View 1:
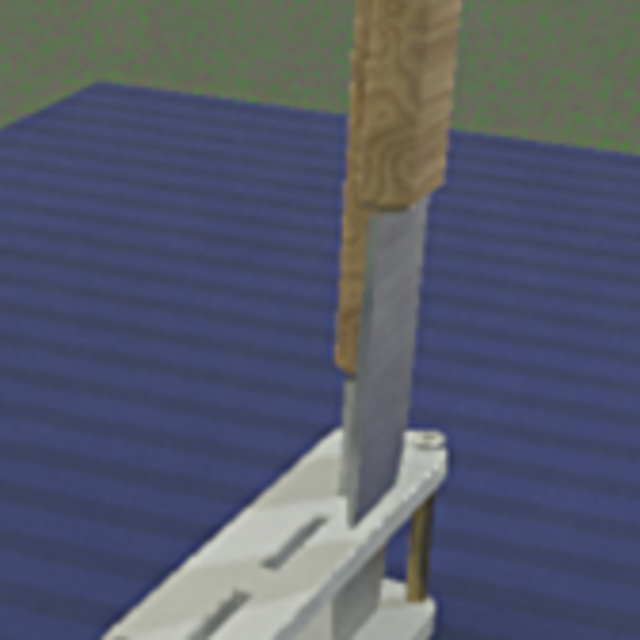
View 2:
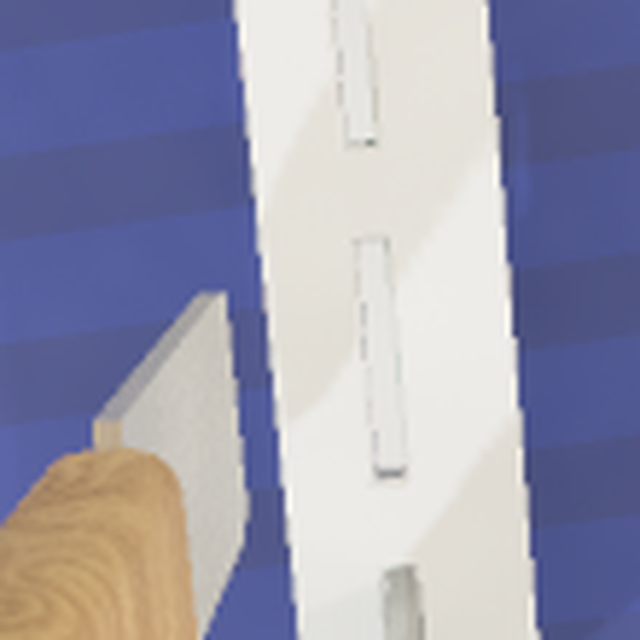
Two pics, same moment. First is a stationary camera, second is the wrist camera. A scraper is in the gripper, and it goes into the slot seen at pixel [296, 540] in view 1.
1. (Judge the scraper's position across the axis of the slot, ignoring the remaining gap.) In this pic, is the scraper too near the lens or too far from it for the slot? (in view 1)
Too near
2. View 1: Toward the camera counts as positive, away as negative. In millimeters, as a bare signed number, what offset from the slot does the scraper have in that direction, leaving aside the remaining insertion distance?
5.0
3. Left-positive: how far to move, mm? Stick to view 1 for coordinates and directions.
14.5 mm
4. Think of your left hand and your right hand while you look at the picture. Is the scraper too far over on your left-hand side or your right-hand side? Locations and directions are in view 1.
It's too far over on the right-hand side.
